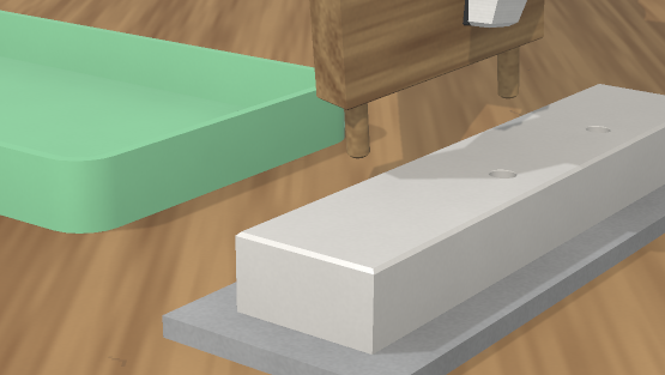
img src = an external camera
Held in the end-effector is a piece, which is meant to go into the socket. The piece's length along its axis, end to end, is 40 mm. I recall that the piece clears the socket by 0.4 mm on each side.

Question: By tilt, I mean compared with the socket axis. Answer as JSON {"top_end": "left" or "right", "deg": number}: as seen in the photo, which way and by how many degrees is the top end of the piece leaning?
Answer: {"top_end": "left", "deg": 3.2}

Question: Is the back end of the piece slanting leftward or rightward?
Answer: It slants leftward.

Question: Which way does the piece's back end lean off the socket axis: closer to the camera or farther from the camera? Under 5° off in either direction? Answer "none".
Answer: closer

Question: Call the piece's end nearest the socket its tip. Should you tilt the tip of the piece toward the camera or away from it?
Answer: toward

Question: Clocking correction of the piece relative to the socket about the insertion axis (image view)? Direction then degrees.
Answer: CCW 14.7 deg

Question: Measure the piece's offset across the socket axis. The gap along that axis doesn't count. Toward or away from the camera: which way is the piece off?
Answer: Toward the camera
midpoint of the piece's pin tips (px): [436, 124]
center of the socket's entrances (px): [553, 150]
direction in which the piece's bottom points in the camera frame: [0.05, 0.85, 0.52]
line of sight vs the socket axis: 73.7°
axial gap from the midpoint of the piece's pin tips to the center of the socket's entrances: 5.5 mm
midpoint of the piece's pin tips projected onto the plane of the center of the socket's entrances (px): [435, 151]
